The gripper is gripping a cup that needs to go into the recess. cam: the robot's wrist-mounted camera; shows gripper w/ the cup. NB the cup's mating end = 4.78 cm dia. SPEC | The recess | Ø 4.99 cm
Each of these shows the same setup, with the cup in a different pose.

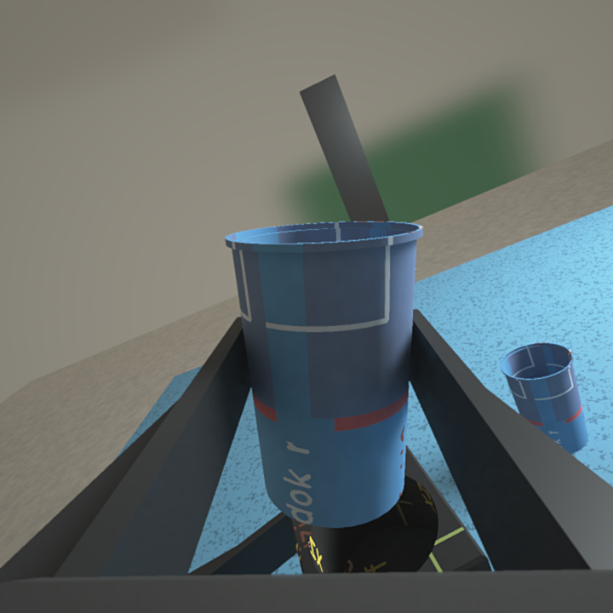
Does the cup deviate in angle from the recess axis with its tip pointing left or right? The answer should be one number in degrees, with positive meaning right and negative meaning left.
-20
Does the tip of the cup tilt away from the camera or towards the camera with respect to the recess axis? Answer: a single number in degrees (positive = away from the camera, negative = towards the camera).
-2
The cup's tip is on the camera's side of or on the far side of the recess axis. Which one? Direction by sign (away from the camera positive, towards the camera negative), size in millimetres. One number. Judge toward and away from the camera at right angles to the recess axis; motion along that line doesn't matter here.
0
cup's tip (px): (333, 474)
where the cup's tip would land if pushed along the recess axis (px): (362, 531)

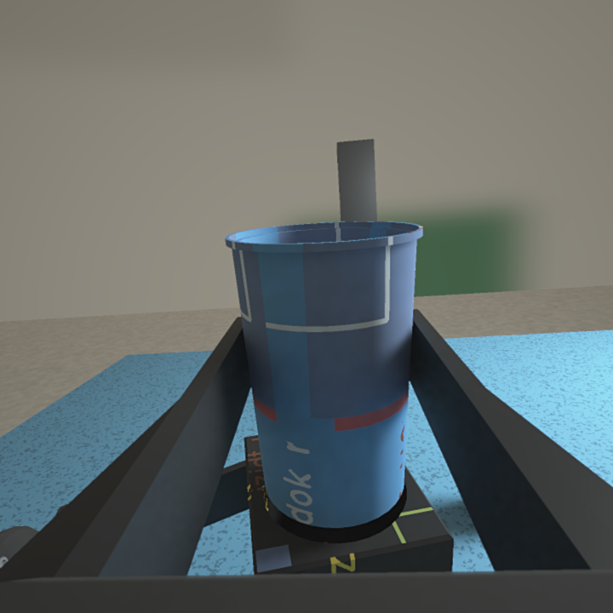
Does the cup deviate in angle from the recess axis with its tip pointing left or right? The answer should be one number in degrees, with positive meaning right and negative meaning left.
0
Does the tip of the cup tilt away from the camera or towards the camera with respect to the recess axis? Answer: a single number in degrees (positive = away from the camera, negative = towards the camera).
0
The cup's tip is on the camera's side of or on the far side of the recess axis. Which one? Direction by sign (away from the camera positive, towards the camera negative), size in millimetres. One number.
0
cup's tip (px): (333, 474)
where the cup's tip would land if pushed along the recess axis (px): (334, 485)

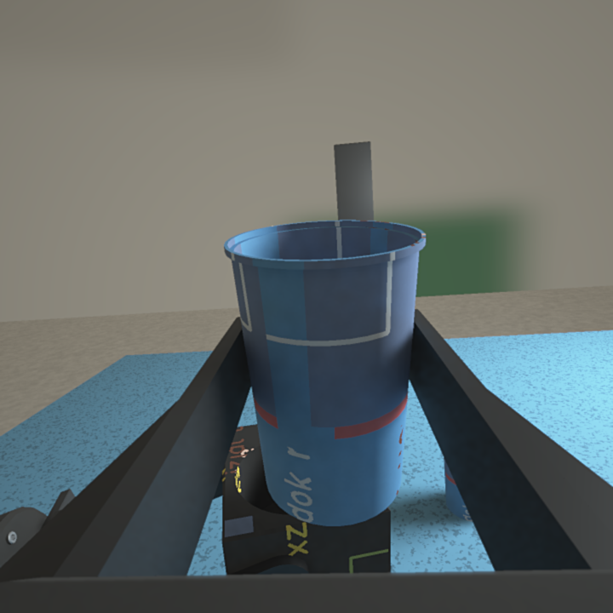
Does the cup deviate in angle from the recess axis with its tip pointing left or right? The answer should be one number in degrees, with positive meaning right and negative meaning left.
0
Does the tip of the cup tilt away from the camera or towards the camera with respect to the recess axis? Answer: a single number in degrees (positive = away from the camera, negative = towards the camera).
5
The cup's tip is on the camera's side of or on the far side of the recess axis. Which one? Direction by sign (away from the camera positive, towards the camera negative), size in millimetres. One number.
-19
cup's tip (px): (333, 470)
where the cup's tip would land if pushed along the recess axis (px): (334, 500)

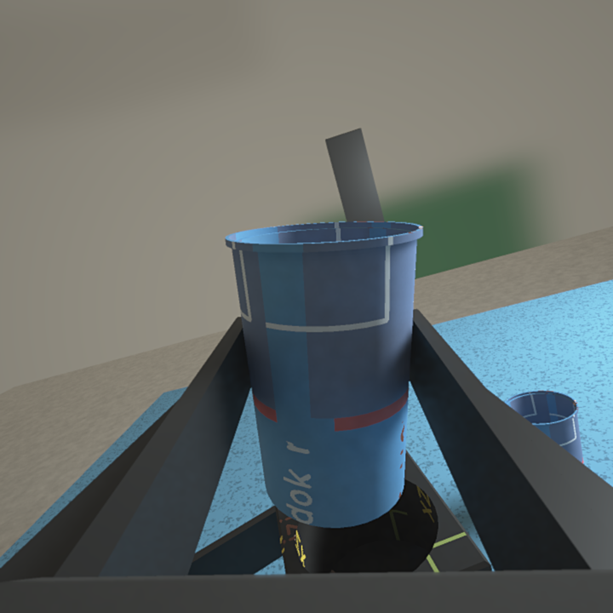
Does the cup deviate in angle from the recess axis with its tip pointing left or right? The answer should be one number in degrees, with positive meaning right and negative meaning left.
-12
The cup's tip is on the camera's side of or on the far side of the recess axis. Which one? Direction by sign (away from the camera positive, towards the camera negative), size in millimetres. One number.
5
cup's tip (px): (333, 474)
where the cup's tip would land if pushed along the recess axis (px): (346, 516)

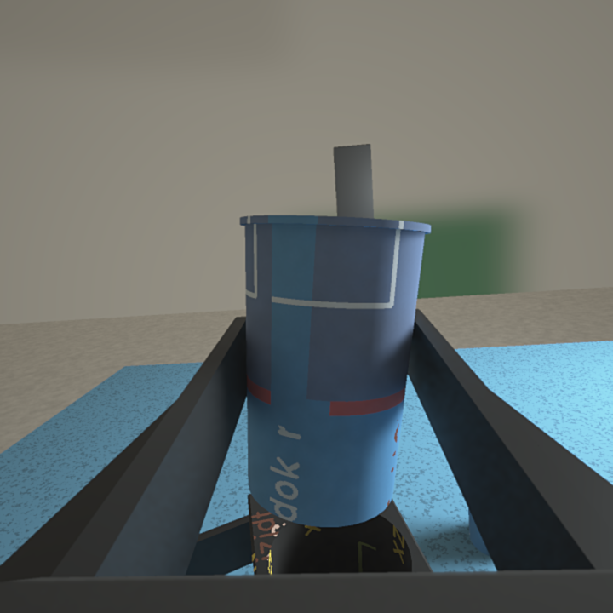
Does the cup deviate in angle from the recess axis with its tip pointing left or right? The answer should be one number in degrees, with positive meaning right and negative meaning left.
-6
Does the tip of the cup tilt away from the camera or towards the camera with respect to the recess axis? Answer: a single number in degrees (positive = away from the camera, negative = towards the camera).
-8
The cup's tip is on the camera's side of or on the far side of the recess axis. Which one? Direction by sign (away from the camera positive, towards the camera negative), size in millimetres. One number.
1
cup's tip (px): (320, 479)
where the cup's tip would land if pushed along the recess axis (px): (324, 554)
